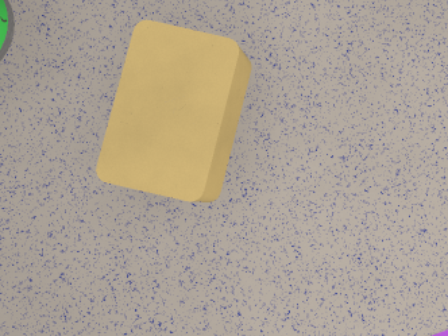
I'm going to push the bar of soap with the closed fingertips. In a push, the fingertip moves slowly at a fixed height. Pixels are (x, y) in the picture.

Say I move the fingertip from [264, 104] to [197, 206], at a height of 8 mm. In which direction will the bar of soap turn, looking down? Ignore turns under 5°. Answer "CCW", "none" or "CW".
CW
